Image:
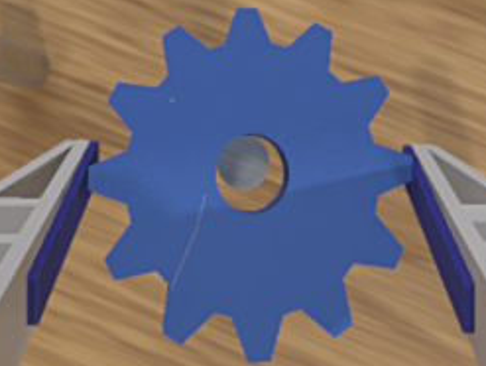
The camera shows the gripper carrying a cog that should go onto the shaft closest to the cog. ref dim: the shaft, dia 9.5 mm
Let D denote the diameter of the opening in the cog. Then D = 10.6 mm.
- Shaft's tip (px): x=242, y=161
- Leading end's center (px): x=248, y=172
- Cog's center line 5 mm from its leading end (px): x=251, y=172
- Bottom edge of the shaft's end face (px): x=242, y=190
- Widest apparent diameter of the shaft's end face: 57 px
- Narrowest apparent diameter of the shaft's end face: 52 px
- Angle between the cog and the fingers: 22 degrees
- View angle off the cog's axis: 4 degrees
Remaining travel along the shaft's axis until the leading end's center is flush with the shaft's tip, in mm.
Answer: Hard to tell when looking along the axis: probably 17 to 35 mm. A look from the side would settle it.
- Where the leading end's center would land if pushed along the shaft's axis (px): x=248, y=167
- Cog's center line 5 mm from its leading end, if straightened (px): x=248, y=173
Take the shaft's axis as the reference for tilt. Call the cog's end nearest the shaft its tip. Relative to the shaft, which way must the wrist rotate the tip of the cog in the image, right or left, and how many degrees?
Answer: Right, 4 degrees
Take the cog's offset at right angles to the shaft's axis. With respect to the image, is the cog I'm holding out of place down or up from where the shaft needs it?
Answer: down
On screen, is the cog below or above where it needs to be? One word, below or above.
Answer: below
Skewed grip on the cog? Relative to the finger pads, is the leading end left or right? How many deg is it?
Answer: Left, 4 degrees
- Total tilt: 5 degrees
